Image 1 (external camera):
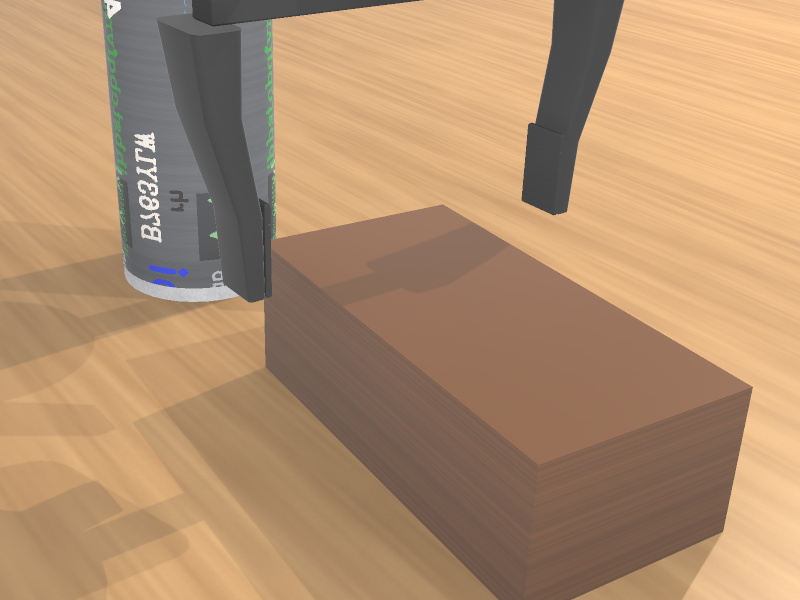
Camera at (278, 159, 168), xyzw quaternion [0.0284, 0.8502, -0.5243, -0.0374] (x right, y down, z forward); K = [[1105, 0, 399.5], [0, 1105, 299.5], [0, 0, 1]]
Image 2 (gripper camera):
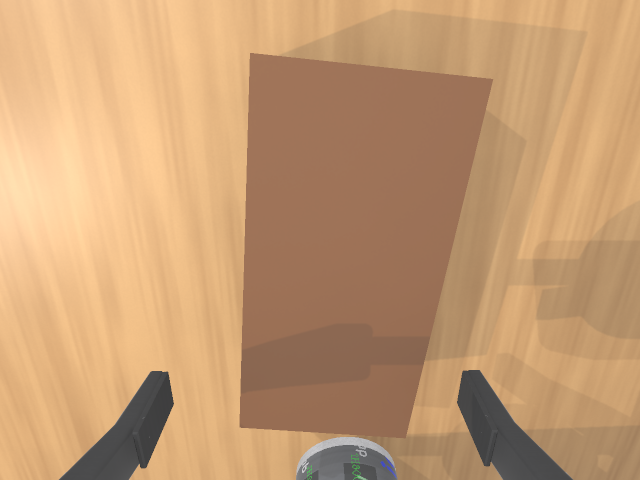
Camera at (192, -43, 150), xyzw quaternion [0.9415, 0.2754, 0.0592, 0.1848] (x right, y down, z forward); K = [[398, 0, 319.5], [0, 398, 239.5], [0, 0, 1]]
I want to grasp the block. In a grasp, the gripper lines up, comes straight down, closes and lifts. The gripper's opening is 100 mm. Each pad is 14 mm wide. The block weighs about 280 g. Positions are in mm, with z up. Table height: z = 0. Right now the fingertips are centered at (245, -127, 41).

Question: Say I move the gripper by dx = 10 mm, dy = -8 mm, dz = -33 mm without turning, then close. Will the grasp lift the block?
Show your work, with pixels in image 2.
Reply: Open fingertips: (210, 355) and (439, 355)
Their height above the table: 9 mm
Way in: clear.
The fingers overlap it by 32 mm from their tips.
Width at the pads: 62 mm
Once gripped, the pads press on it head-on.
Weight: about 280 g
Center of mass: (339, 256), 54 mm horizontally from the middle of where it's gripped
The pads can hold that.
Answer: Yes.
